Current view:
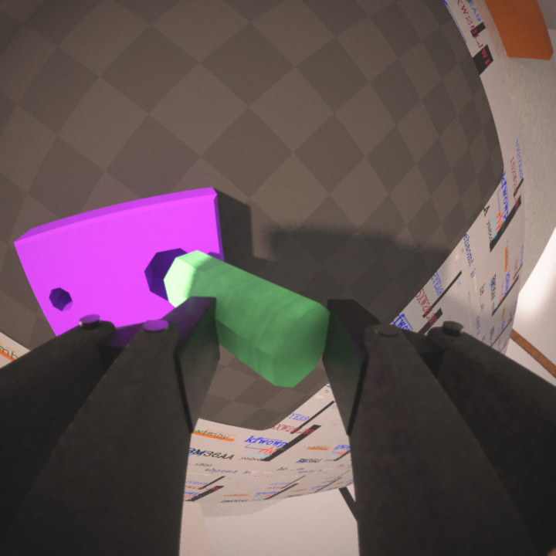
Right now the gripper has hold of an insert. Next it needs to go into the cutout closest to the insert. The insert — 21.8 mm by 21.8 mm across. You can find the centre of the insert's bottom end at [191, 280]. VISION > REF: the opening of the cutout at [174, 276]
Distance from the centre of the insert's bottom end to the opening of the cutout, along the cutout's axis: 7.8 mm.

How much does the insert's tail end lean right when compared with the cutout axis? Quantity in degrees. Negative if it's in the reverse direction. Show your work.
Tip at [191, 280]
50 mm back along its center line: [290, 340]
If it were straight, that would be at [208, 385]
The difference has a component of 88.0 px right
At about 4.05 px/mm, that's 88.0 / 4.05 = 21.7 mm
Its tail end leans asin(21.7 / 50) = 26° that way, so its tip points left
Final answer: 26
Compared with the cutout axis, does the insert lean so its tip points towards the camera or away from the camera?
Away
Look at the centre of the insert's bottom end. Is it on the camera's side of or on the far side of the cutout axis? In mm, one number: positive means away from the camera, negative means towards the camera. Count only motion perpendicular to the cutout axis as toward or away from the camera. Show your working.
Tip at [191, 280], cutout at [174, 276]
Gap along the axis ≈ 7.8 mm
Pushed straight in, it lands at [190, 271]
Its miss has a component of 4.0 px towards the camera
Scale that way ≈ 2.18 px/mm
Offset = 4.0 / 2.18 = 1.8 mm
Final answer: -1.8
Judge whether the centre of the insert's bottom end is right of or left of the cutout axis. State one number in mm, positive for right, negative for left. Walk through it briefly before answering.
Tip at [191, 280], cutout at [174, 276]
Gap along the axis ≈ 7.8 mm
Pushed straight in, it lands at [190, 271]
Its miss has a component of 16.8 px right
Scale that way ≈ 2.4 px/mm
Offset = 16.8 / 2.4 = 7.0 mm
Final answer: 7.0
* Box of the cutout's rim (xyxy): [145, 248, 202, 301]
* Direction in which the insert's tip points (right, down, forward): [-0.72, -0.29, 0.62]
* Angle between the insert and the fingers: 47°
